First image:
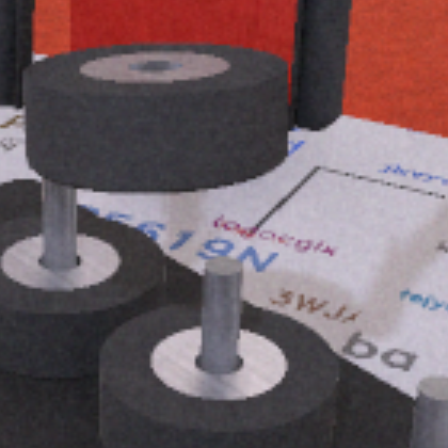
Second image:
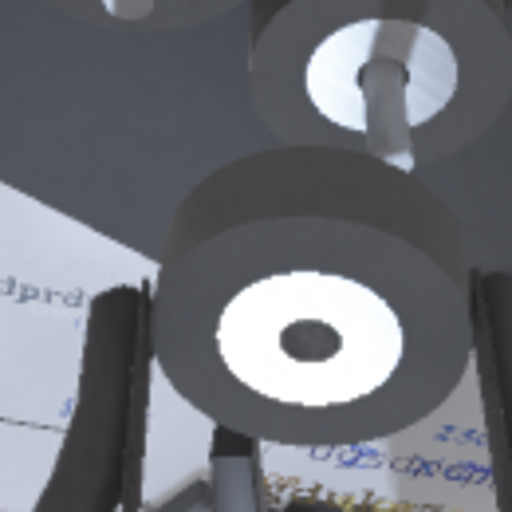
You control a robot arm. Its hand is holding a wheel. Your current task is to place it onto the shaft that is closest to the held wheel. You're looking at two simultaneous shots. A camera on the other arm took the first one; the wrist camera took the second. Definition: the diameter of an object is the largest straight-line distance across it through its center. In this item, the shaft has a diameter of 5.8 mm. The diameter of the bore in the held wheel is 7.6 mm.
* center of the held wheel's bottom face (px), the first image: (157, 157)
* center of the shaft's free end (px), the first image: (223, 265)
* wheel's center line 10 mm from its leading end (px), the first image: (155, 89)
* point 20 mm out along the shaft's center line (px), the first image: (230, 140)
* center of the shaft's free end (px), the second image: (390, 162)
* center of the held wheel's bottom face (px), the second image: (315, 264)
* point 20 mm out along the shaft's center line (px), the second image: (401, 280)
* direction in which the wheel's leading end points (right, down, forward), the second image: [0.04, -0.68, 0.73]
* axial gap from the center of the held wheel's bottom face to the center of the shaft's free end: 16.7 mm
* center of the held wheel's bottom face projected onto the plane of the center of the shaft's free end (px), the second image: (312, 168)
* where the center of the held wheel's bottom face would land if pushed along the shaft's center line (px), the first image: (154, 261)
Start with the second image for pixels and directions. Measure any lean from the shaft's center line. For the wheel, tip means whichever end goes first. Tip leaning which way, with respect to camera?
Away from the camera.
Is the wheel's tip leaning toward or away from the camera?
It's leaning away from the camera.
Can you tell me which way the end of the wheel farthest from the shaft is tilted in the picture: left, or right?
Left
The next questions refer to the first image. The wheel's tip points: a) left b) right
b
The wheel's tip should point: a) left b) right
a
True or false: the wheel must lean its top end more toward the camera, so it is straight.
True
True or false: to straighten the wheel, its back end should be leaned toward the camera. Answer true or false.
true
